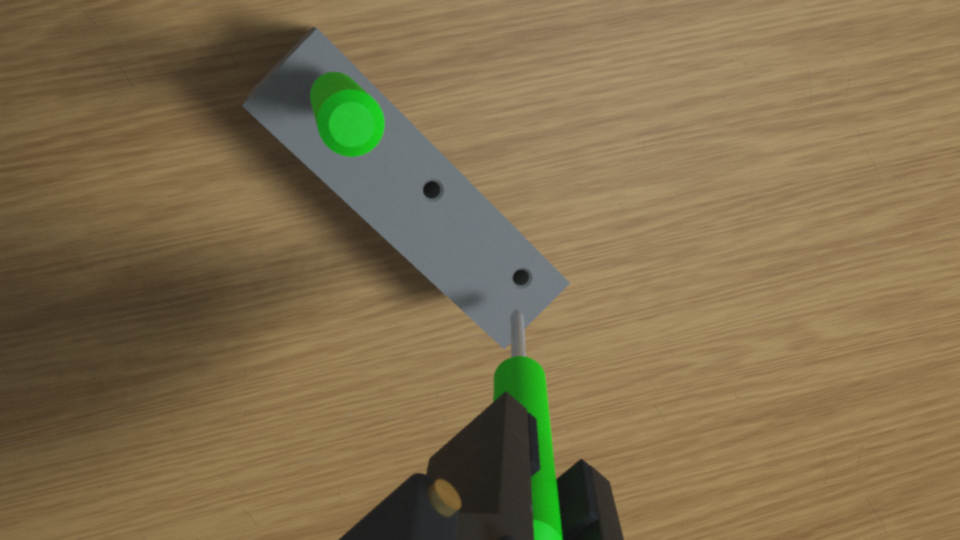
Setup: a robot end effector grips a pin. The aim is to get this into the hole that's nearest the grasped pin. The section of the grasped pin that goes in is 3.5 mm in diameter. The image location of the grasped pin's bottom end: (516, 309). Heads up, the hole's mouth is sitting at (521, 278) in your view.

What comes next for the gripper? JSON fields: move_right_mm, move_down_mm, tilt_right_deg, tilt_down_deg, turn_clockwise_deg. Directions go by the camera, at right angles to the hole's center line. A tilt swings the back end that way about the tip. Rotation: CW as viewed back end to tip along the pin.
{"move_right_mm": 4.8, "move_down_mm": -4.6, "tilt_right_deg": 13, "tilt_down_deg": -5, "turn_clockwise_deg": 0}

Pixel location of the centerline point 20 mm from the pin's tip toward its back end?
(517, 342)

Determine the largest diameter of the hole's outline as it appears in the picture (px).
17

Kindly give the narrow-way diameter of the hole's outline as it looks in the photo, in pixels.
16

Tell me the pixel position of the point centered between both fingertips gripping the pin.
(519, 471)

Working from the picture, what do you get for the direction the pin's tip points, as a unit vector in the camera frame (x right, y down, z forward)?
[0.02, -0.37, 0.93]

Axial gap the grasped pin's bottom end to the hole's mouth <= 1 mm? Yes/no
no

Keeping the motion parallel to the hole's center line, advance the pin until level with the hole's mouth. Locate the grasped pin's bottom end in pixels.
(504, 294)

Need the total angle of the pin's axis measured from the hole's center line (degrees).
14.3
